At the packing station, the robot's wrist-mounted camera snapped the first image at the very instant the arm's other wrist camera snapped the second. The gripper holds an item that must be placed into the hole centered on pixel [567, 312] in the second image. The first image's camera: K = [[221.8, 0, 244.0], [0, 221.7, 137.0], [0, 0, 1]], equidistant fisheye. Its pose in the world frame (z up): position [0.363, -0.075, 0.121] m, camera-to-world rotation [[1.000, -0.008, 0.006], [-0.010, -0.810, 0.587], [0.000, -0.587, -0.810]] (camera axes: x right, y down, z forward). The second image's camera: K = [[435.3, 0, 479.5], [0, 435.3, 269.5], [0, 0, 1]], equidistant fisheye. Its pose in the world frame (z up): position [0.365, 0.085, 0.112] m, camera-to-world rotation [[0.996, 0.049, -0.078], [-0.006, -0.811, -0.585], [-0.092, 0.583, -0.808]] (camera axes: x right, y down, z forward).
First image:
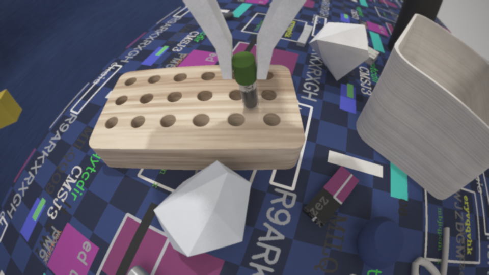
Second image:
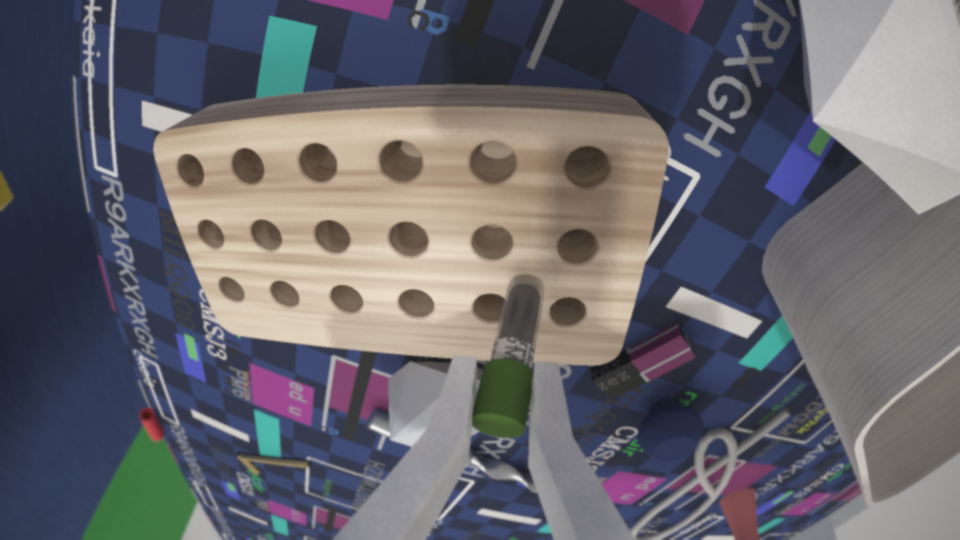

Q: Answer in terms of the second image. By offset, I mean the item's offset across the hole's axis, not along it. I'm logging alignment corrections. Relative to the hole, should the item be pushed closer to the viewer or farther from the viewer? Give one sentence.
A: It should be pushed farther from the viewer.

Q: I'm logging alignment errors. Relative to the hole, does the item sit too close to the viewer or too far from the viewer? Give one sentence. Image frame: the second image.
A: It sits too close to the viewer.

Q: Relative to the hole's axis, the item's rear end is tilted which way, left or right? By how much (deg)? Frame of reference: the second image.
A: Left, 8°

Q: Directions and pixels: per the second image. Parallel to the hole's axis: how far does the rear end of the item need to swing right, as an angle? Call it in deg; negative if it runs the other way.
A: 8

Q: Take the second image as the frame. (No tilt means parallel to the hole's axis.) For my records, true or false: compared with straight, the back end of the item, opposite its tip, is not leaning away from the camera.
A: False
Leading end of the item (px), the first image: (251, 104)
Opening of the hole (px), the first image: (271, 118)
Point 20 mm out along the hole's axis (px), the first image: (275, 93)
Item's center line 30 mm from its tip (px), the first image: (244, 69)
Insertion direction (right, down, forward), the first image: [0.00, 0.59, 0.81]
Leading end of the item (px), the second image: (525, 291)
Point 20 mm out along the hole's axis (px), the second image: (572, 368)
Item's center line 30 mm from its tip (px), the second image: (503, 396)
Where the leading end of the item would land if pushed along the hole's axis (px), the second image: (525, 284)
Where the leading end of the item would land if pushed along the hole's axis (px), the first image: (250, 107)
